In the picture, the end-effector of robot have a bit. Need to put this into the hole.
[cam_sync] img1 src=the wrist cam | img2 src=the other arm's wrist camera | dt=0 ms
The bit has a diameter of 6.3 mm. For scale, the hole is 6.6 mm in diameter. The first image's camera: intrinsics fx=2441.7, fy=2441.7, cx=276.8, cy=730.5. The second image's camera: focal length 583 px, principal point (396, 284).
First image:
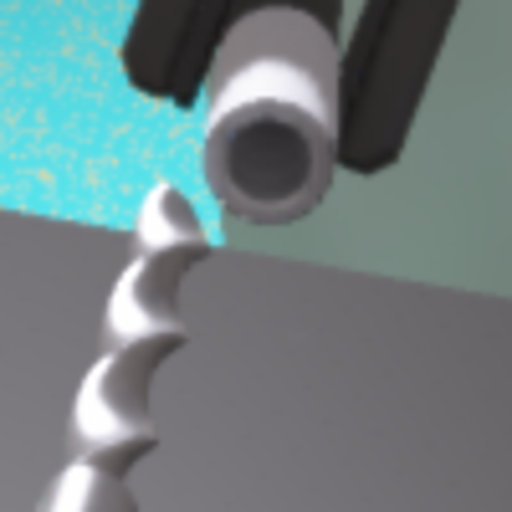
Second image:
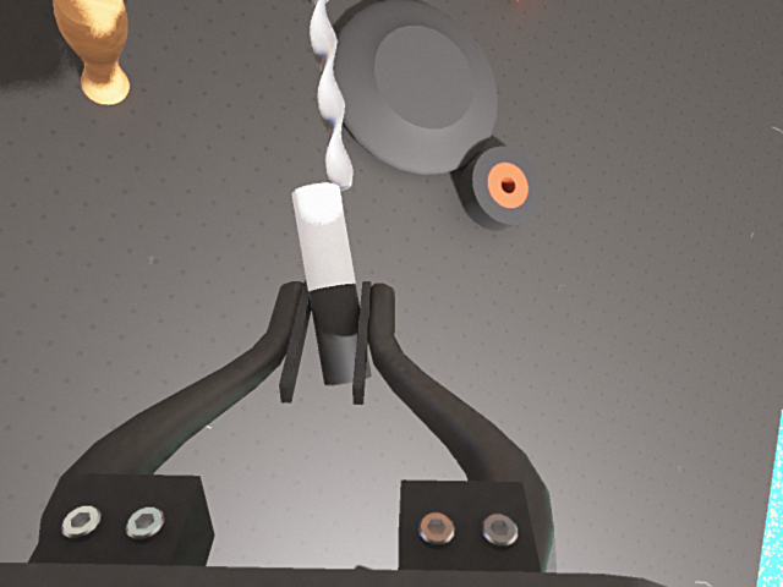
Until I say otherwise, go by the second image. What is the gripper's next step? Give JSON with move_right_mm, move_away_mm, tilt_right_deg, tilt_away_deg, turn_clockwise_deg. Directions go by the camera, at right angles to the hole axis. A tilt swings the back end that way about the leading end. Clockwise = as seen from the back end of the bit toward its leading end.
{"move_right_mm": -5.8, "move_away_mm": -5.7, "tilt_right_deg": -3, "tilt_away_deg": -1, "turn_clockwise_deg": 0}
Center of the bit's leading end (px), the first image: (180, 218)
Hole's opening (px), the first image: (268, 164)
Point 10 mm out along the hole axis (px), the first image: (263, 214)
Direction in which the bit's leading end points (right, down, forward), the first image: [0.09, -0.57, 0.82]
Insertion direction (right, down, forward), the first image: [0.04, -0.57, 0.82]
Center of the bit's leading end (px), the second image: (341, 188)
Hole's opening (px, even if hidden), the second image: (315, 189)
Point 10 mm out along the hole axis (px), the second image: (307, 145)
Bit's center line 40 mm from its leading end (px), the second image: (321, 24)
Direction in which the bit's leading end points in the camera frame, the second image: [0.13, 0.99, -0.09]
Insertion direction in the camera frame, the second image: [0.18, 0.98, -0.07]
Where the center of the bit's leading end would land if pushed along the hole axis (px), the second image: (341, 191)
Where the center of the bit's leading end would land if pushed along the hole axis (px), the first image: (180, 215)
